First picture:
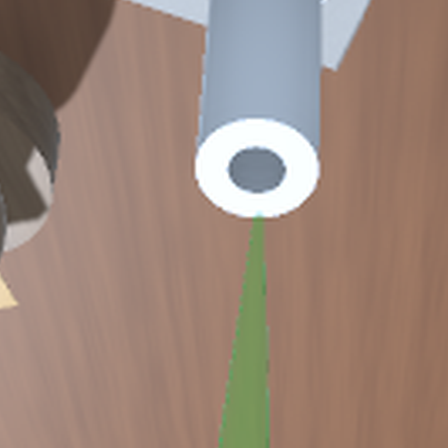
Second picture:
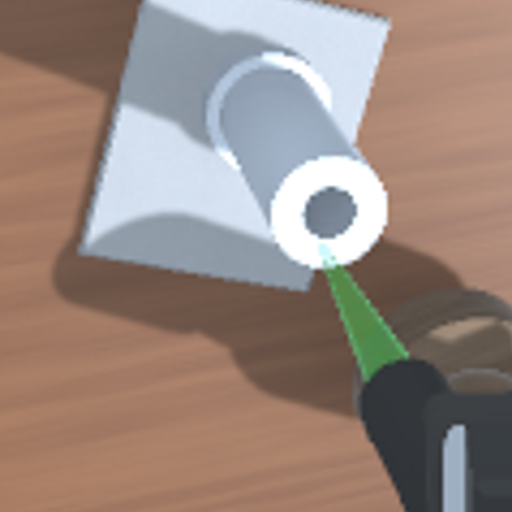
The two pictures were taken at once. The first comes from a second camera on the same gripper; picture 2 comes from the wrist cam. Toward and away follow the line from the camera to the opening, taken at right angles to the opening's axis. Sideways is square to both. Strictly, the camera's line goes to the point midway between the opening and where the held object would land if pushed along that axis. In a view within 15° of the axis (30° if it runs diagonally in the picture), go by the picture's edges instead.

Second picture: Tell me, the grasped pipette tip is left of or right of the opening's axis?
Left
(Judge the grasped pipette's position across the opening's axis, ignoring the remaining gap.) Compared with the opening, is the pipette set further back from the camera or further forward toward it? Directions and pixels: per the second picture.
Further forward
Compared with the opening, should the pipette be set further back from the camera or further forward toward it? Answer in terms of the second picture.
Further back
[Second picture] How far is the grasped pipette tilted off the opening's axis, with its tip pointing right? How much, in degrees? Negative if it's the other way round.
1
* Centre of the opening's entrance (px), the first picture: [256, 170]
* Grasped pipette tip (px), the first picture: [258, 215]
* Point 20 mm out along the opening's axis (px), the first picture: [251, 283]
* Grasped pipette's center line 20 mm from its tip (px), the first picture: [251, 336]
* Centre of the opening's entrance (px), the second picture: [329, 213]
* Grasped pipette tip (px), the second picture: [321, 247]
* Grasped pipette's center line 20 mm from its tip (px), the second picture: [357, 312]
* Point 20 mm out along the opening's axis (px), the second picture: [364, 270]
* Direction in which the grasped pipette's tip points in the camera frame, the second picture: [-0.32, -0.42, 0.85]
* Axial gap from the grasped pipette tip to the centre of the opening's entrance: 12 mm
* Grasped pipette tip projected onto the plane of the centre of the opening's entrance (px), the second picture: [302, 212]
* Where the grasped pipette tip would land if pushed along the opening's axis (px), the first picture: [262, 146]
